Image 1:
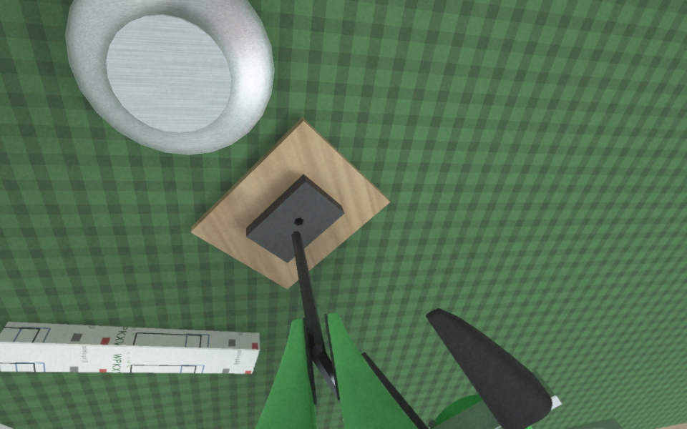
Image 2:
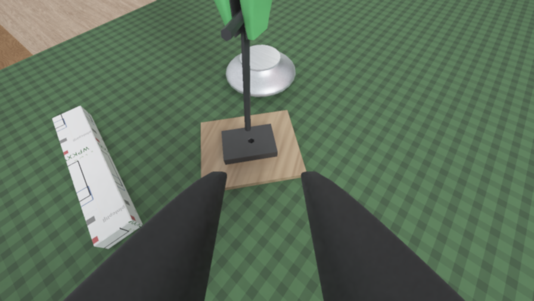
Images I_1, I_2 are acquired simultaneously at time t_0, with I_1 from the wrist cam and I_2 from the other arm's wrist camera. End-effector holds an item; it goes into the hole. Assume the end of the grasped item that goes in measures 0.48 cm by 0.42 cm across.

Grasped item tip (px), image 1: [296, 234]
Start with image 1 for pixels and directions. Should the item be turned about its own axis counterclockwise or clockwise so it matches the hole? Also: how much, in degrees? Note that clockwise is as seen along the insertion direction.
Unclear from this view: somewhere between 1.0 deg counterclockwise and 32.0 deg counterclockwise. I'd look again from closer, or from another side.
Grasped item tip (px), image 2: [247, 129]
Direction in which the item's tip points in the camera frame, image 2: [-0.04, 0.63, 0.78]
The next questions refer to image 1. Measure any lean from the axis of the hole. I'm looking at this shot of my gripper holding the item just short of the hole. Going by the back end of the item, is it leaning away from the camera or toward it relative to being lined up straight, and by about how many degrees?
Toward the camera, 8.6°
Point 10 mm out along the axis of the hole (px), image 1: [301, 233]
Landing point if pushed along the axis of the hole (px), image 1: [293, 221]
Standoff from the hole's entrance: 11.5 mm
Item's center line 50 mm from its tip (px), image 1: [308, 298]
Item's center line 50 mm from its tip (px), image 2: [246, 68]
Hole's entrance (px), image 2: [251, 140]
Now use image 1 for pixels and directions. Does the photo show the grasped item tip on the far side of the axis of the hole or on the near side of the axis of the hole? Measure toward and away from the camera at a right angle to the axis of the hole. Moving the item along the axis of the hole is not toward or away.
Near side
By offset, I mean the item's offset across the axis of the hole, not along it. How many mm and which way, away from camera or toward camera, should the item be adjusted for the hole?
1.2 mm away from the camera.
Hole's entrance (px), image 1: [298, 222]
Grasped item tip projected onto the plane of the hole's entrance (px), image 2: [249, 138]
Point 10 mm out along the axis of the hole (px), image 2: [250, 133]
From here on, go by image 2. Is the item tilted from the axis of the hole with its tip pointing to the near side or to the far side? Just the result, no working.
Near side
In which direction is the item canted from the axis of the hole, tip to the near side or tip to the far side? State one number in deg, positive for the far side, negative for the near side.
-6.9
